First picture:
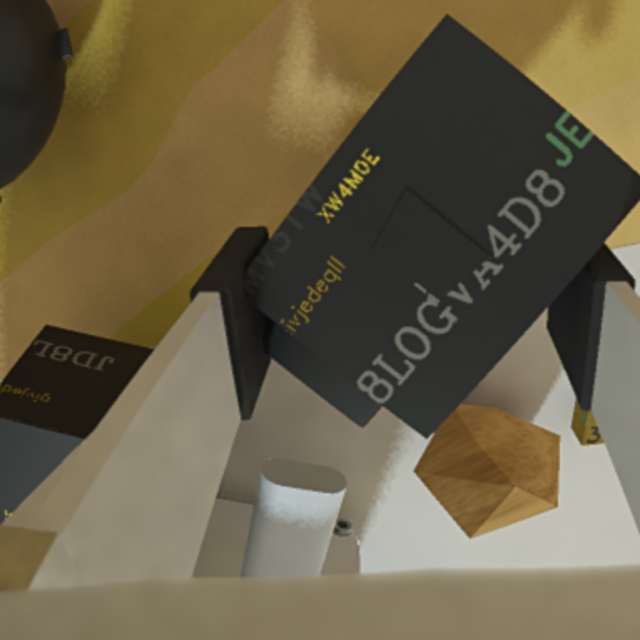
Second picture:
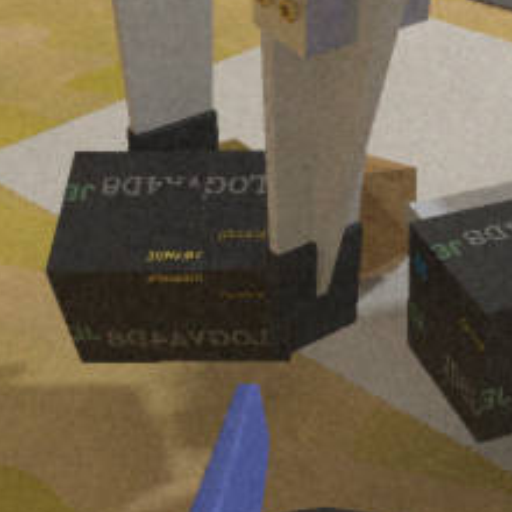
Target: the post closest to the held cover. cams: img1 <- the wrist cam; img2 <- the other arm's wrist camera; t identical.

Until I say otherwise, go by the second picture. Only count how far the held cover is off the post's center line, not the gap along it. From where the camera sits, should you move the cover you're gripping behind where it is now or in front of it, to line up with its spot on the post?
Behind
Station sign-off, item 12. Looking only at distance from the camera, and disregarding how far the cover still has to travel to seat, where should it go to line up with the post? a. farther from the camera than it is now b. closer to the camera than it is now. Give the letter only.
a
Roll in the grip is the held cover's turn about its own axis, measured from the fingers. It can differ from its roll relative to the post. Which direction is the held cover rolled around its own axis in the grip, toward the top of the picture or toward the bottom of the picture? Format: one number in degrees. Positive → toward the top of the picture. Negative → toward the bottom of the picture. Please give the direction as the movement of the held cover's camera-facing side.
-7
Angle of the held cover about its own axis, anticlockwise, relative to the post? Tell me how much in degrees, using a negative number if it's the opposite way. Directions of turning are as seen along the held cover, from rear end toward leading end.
-16
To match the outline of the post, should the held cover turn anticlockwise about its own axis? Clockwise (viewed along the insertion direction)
Yes
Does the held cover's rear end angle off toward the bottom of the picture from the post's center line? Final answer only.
No
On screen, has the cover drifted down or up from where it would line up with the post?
Down
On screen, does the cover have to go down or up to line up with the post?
Up
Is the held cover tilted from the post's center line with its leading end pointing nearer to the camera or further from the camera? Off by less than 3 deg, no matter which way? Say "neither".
Nearer
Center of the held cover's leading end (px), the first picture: [318, 373]
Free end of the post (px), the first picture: [304, 475]
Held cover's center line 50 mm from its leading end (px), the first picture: [481, 174]
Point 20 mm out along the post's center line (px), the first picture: [323, 401]
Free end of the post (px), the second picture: [417, 229]
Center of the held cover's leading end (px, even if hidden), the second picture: [330, 256]
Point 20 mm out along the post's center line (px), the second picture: [348, 244]
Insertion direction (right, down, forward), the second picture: [0.93, -0.24, 0.29]
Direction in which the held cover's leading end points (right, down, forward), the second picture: [1.00, -0.01, -0.02]
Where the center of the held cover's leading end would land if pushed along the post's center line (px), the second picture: [420, 236]
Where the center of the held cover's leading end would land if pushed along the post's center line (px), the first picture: [293, 471]
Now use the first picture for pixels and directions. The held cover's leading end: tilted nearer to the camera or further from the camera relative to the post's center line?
Nearer
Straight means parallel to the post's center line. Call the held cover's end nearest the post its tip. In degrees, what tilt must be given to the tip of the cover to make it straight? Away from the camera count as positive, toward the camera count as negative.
+4°
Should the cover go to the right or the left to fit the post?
It should go to the right.
